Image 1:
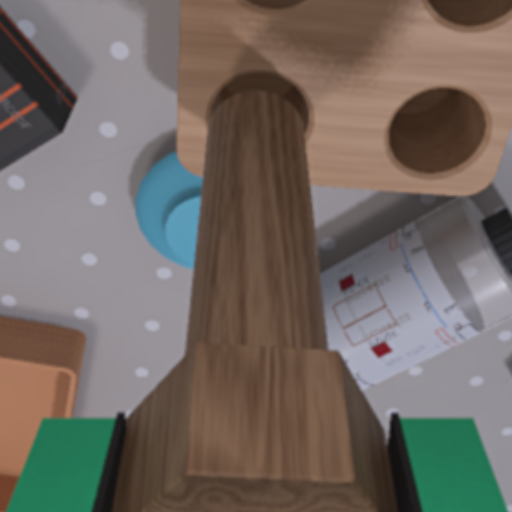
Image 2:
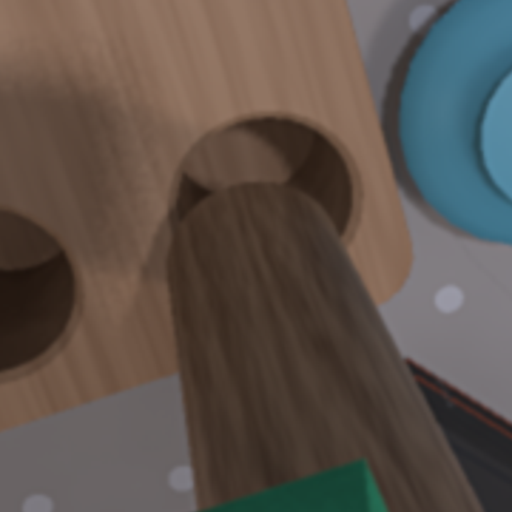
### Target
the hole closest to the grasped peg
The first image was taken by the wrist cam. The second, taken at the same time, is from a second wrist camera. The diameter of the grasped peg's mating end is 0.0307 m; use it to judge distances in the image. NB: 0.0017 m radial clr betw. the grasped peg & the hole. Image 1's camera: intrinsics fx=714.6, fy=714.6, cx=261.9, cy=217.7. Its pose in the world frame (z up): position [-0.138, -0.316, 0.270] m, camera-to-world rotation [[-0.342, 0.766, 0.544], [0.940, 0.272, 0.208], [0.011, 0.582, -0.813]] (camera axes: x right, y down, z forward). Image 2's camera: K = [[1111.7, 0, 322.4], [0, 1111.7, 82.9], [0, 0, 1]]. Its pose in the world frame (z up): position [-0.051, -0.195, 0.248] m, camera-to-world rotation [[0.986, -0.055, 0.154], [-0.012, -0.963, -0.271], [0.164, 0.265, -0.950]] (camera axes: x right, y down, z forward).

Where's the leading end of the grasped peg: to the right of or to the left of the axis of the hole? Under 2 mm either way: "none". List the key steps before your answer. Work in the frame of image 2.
Tip at [254, 264], hole at [267, 205]
Gap along the axis ≈ 19.2 mm
Pushed straight in, it lands at [244, 222]
Its miss has a component of 26.8 px to the left
Scale that way ≈ 5.27 px/mm
Offset = 26.8 / 5.27 = 5.1 mm
=> Left
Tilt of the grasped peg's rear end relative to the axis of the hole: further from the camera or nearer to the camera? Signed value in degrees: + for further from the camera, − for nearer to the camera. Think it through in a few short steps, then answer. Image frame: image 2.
If it were straight, the grasped peg would be seen about 25° from end-on
It's seen about 25° from end-on
Its rear end leans 25 - 25 = 0°
=> 0
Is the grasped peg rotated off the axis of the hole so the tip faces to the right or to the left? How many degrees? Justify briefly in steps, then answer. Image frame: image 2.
Tip at [254, 264]
50 mm back along its center line: [304, 420]
If it were straight, that would be at [294, 424]
The difference has a component of 9.9 px to the right
At about 7.65 px/mm, that's 9.9 / 7.65 = 1.3 mm
Its rear end leans asin(1.3 / 50) = 1° that way, so its tip points to the left
=> Left, 1°
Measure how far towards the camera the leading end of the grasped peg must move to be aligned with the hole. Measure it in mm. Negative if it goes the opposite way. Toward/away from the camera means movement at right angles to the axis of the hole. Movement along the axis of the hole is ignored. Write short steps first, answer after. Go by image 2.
Image 2: tip at [254, 264], hole at [267, 205]
Image 1: tip at [255, 134], hole at [259, 120]
Let g be the gap along the axis, d the offset away from image 2's camera, and s the offset to the right in image 2
s ≈ -5.1 mm
In image 2 it looks 9.2 mm out along the axis: 0.39 g + 0.92 d + 0.03 s = 9.2
In image 1 it looks 4.3 mm out along the axis: 0.47 g - 0.12 d + 0.88 s = 4.3
Solving: g = 19.2 mm, d = 2.0 mm
=> 2.0
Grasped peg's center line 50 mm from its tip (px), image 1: [256, 231]
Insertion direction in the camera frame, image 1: [-0.01, -0.58, 0.81]
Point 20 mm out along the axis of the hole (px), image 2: [280, 247]
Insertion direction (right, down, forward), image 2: [-0.16, -0.27, 0.95]
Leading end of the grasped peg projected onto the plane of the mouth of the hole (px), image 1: [255, 106]
